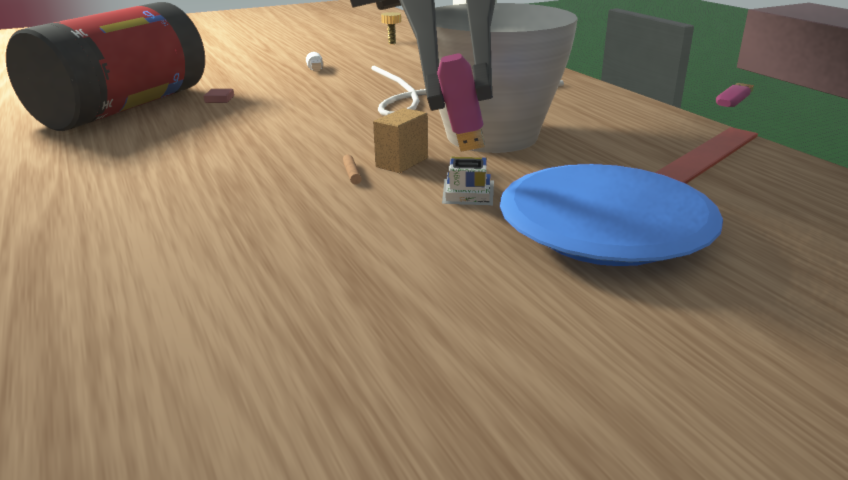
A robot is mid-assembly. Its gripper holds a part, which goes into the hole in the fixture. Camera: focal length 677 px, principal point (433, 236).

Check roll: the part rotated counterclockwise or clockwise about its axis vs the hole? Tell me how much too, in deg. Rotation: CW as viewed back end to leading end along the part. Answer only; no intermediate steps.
Counterclockwise, 7 deg

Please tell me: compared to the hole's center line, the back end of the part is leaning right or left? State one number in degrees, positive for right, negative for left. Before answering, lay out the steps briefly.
Leading end at (472, 146)
50 mm back along its center line: (451, 58)
If it were straight, that would be at (472, 56)
The difference has a component of 21.3 px left
At about 2.35 px/mm, that's 21.3 / 2.35 = 9.1 mm
Its back end leans asin(9.1 / 50) = 10° that way, so its leading end points right
Answer: -10

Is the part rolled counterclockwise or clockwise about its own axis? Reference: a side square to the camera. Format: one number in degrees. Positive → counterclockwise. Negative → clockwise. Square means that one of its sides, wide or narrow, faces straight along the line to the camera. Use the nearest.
-4
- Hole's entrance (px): (468, 163)
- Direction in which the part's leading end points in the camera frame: [0.22, 0.66, 0.72]
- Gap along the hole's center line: 8.9 mm
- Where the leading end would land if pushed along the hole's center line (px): (472, 160)
